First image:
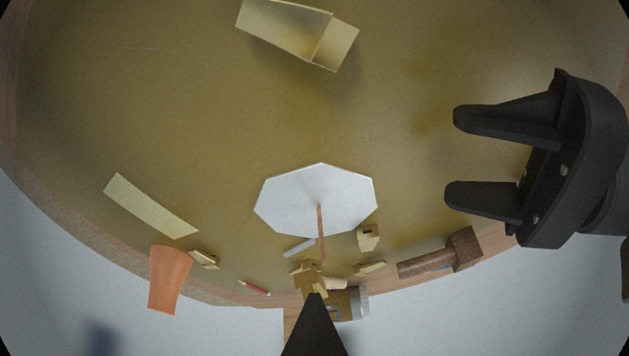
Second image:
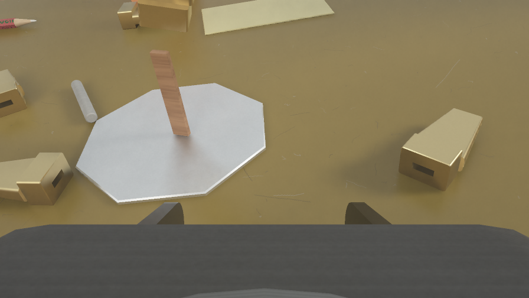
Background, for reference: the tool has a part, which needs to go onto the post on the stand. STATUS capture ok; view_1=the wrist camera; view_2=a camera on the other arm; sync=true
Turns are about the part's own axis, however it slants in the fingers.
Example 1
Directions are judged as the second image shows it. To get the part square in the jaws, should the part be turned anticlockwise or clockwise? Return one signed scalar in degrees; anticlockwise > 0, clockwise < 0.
-19
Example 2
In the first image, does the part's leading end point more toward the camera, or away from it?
Away
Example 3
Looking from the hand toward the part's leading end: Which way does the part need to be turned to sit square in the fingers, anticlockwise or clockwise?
Clockwise
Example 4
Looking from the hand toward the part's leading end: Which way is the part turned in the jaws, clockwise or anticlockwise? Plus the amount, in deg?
Anticlockwise, 19°
